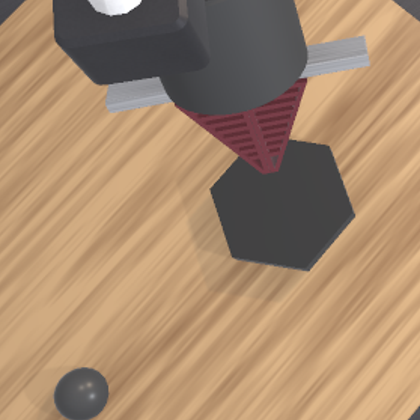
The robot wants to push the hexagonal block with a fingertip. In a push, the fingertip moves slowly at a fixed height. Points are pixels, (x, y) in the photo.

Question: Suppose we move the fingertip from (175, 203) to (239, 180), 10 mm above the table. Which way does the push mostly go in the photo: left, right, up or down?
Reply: right

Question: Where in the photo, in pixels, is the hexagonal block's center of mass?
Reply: (283, 202)

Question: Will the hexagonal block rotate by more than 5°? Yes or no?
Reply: Yes
